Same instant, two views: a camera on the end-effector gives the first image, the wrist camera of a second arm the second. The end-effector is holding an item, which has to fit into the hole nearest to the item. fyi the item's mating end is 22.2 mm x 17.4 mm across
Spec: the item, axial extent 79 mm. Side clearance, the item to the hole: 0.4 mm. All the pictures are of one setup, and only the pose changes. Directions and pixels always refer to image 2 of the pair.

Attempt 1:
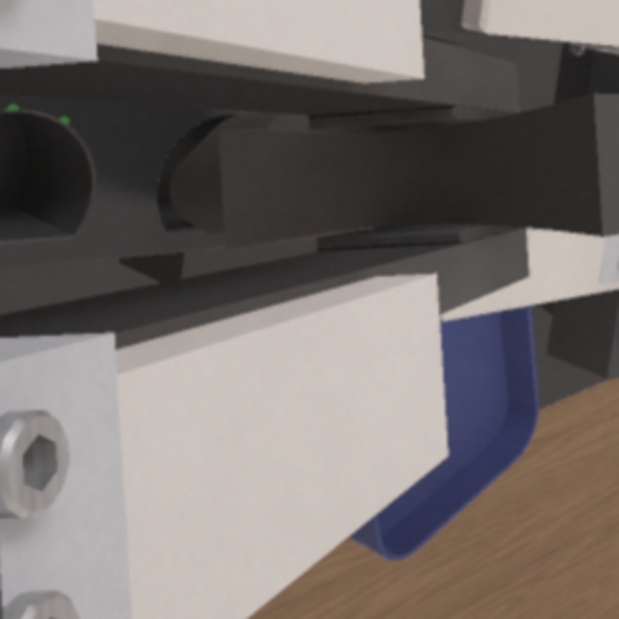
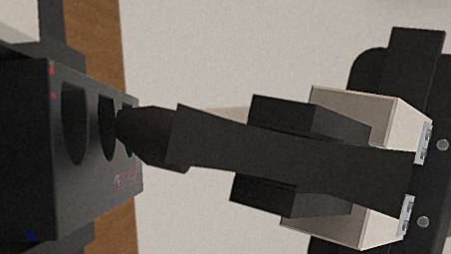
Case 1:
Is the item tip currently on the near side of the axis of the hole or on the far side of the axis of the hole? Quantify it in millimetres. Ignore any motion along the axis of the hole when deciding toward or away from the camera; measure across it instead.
far side, 6.6 mm
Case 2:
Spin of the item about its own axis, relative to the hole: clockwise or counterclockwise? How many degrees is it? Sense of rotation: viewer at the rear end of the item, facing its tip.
0°
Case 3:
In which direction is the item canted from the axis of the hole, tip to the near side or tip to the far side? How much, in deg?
far side, 10°
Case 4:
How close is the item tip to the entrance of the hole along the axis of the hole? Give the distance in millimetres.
2.7 mm

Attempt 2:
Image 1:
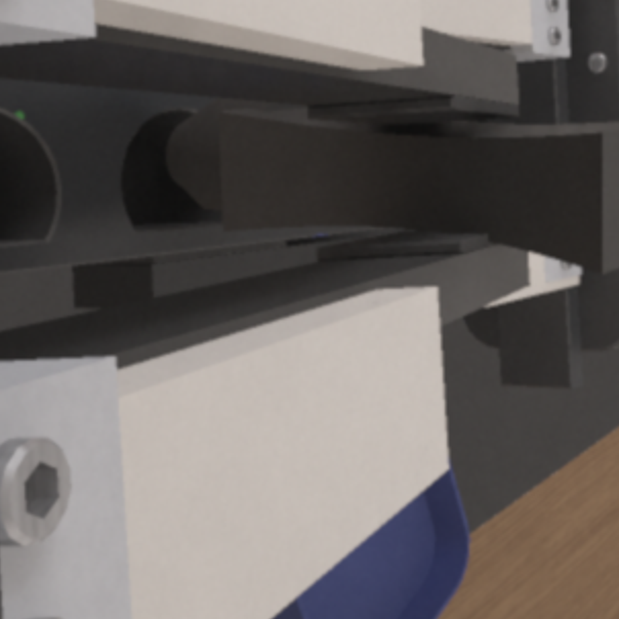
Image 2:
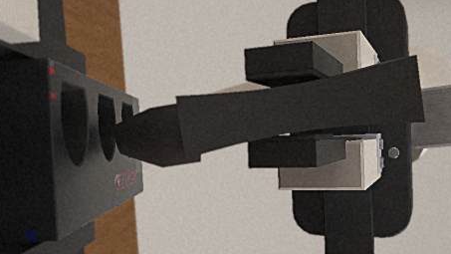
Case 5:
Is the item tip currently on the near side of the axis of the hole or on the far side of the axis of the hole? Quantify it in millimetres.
far side, 0.3 mm
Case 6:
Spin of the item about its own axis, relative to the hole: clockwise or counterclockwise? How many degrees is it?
counterclockwise, 5°
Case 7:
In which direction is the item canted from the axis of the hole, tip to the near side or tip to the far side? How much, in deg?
0°
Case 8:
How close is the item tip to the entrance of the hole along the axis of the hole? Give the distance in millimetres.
2.9 mm

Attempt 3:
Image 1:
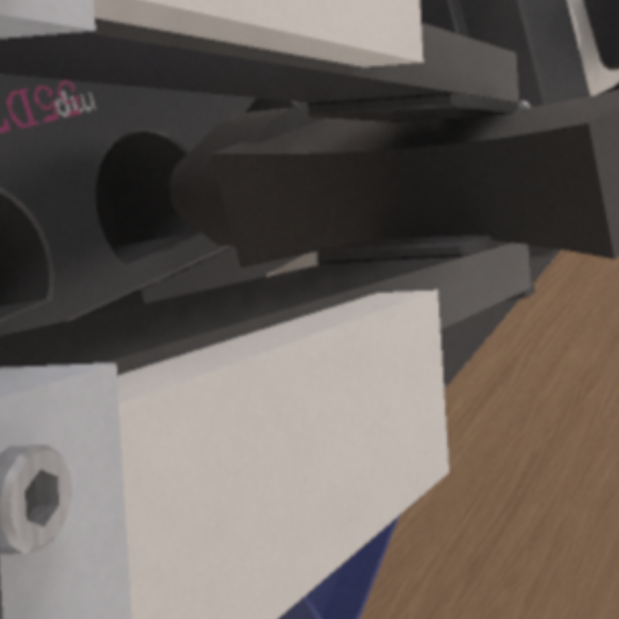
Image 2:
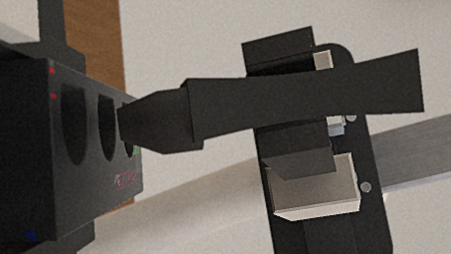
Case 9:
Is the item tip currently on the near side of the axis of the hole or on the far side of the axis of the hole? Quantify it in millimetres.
near side, 4.9 mm
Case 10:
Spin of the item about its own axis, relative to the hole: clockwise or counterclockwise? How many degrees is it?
counterclockwise, 2°
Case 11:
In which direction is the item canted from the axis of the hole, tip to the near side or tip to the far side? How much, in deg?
near side, 9°
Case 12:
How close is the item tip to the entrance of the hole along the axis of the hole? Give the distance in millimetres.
4.1 mm
